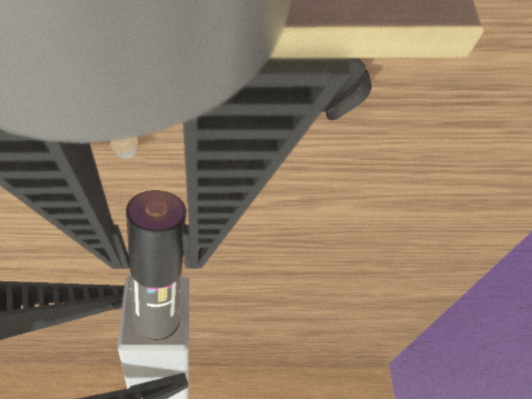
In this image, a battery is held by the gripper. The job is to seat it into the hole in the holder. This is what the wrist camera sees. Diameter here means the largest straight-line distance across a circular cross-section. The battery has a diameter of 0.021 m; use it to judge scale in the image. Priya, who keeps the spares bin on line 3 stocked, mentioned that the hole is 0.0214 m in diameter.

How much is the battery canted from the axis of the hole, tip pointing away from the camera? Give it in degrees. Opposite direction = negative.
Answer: 1.0
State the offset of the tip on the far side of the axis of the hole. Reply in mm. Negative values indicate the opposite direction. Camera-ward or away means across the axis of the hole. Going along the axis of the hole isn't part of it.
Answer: -4.4
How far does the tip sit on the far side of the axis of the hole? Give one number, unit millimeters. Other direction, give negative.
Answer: -4.4
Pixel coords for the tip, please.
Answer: [155, 319]
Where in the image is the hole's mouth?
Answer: [157, 320]
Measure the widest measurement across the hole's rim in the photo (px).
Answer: 44 px
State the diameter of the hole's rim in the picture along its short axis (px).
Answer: 37 px
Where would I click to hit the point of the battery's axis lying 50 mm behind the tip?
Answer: [156, 248]
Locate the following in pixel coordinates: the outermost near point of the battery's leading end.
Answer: [157, 339]
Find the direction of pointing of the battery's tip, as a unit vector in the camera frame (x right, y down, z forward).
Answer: [-0.08, 0.61, 0.79]
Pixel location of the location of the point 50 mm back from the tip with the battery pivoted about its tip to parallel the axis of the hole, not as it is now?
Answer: [148, 246]
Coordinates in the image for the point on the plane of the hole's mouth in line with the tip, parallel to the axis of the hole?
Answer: [156, 328]
